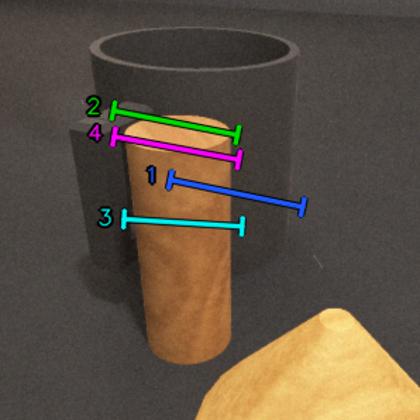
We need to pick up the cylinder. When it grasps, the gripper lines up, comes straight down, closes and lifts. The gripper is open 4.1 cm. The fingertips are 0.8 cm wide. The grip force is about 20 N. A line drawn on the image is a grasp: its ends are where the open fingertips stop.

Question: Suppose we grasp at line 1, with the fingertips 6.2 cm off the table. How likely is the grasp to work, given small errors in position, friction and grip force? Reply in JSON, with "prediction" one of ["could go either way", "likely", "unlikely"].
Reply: {"prediction": "unlikely"}
